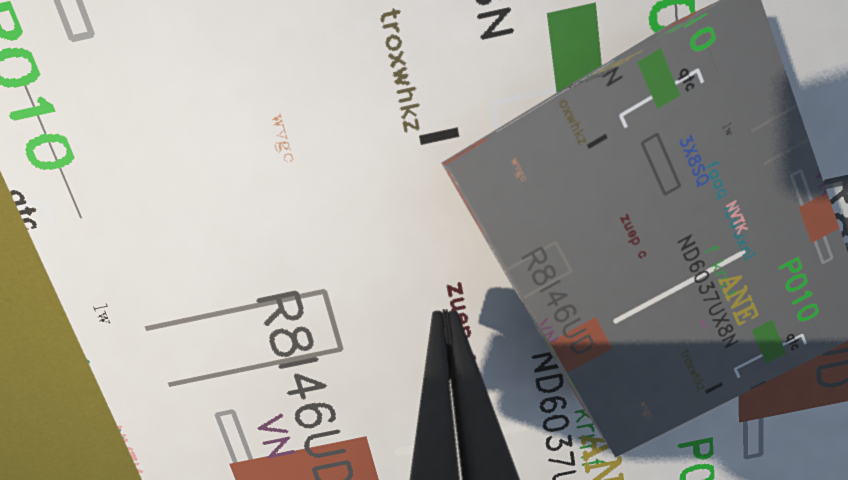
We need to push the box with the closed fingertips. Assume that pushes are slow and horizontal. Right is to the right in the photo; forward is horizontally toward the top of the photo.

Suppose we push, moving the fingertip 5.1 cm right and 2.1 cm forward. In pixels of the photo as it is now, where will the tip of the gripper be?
(608, 262)

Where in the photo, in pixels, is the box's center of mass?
(643, 240)

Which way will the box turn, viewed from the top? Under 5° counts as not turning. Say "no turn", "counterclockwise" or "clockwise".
no turn

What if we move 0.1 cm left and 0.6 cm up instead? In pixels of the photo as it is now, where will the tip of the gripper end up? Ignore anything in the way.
(442, 335)

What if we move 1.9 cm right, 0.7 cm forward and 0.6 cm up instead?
(508, 314)

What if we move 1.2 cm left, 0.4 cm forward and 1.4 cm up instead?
(404, 336)
